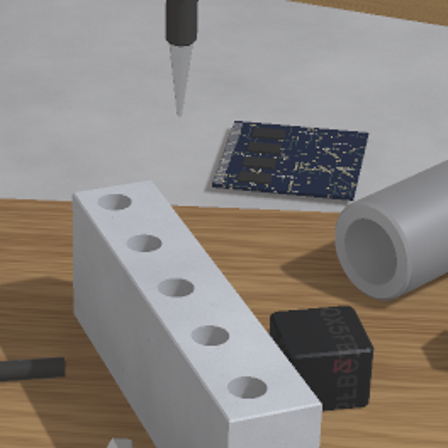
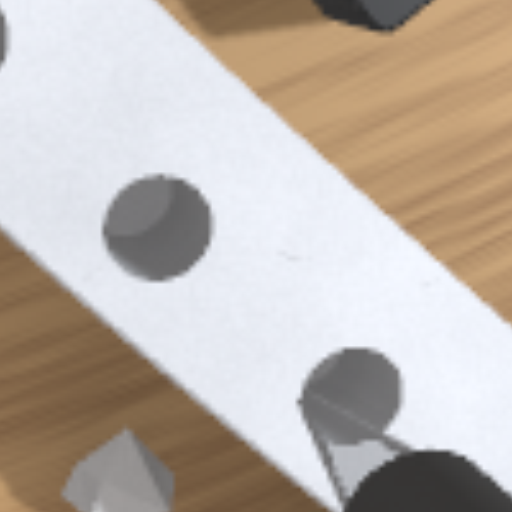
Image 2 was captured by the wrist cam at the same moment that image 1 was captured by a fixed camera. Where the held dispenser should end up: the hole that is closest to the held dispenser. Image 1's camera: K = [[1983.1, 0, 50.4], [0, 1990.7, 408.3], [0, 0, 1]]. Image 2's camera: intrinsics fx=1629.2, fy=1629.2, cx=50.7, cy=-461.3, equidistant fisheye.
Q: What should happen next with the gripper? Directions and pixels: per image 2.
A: It's lined up and straight, so push it straight in.
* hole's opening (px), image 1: (175, 287)
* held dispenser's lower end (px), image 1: (179, 115)
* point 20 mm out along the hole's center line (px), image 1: (177, 235)
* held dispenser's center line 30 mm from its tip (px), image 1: (181, 26)
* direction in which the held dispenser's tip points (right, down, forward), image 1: [0.02, 0.83, 0.56]
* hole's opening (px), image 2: (158, 228)
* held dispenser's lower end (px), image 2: (307, 401)
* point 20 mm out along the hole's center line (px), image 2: (192, 267)
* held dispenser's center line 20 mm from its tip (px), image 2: (388, 489)
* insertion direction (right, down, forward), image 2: [-0.11, 0.21, 0.97]
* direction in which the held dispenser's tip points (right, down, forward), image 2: [-0.11, 0.21, 0.97]
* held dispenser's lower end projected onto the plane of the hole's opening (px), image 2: (160, 234)
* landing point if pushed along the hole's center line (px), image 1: (175, 288)
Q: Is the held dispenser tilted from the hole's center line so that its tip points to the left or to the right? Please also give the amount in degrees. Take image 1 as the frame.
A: 0°
